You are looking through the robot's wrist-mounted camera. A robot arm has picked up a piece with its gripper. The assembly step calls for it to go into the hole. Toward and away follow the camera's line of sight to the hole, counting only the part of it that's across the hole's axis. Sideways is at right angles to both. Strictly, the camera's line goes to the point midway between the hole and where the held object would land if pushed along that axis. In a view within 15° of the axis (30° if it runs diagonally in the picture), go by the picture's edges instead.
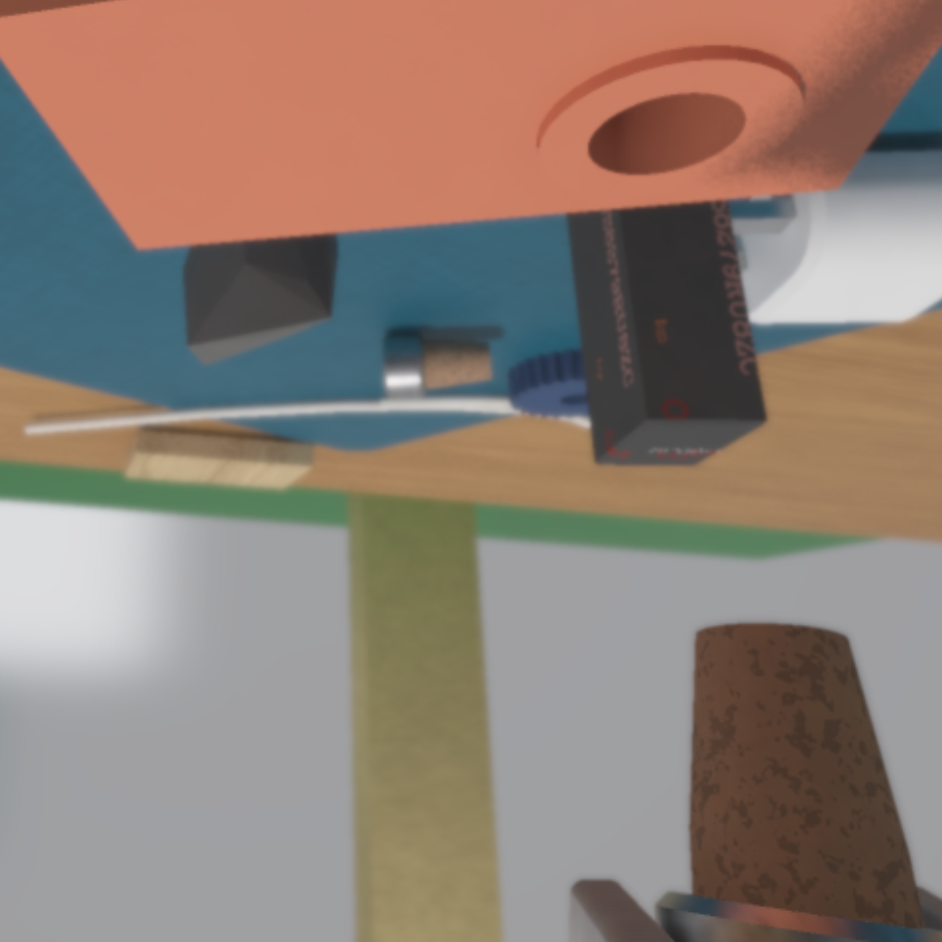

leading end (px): (769, 637)
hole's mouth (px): (664, 136)
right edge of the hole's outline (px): (745, 118)
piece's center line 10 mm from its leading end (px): (786, 777)
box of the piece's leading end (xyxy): [695, 622, 848, 650]
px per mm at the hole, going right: 11.2
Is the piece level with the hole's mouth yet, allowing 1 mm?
no
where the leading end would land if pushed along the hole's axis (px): (681, 114)
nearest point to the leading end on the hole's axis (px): (744, 640)
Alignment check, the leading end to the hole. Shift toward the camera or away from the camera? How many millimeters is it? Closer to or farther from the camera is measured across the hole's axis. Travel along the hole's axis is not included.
3.4 mm away
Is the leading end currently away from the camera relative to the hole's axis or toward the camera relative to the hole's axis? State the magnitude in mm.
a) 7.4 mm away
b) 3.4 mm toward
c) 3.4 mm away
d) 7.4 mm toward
b
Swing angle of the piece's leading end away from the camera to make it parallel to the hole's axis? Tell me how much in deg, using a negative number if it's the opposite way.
-8
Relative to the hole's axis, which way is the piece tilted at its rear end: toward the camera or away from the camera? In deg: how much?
8° toward
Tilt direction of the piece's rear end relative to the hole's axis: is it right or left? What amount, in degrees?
2° left
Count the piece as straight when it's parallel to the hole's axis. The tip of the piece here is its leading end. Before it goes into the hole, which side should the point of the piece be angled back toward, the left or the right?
It should be angled back toward the left.
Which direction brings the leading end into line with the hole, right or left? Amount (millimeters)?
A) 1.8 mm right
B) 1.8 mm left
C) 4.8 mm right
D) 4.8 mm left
B
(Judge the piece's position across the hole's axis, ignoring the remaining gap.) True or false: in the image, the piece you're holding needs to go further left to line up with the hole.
True
